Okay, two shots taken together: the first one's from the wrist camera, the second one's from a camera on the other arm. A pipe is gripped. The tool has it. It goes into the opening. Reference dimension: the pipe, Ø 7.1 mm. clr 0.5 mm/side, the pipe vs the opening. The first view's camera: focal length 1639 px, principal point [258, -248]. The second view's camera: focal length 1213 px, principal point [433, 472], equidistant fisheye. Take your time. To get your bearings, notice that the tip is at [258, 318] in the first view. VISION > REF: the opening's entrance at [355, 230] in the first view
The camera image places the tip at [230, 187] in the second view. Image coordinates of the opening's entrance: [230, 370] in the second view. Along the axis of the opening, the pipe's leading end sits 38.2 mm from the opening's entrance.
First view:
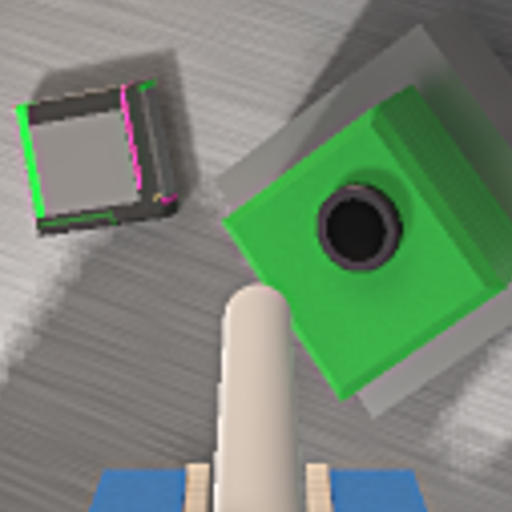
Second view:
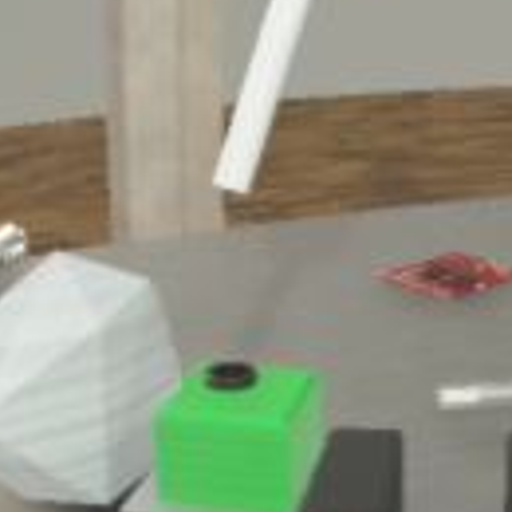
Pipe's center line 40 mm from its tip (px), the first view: [258, 488]
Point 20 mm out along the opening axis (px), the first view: [306, 270]
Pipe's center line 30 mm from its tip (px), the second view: [278, 40]
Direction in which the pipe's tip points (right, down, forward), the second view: [-0.31, 0.92, 0.23]
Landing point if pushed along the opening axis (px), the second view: [233, 370]
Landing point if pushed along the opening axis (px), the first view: [360, 233]
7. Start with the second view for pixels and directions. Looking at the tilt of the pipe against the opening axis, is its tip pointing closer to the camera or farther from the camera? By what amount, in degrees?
Closer, 10°
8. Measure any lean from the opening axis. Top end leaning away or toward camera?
away
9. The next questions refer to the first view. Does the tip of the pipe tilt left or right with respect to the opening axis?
Left
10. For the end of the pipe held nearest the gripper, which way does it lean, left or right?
right
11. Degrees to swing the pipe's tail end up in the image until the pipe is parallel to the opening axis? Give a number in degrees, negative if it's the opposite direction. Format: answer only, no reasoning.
2
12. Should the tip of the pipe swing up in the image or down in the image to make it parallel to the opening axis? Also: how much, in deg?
Down, 2°
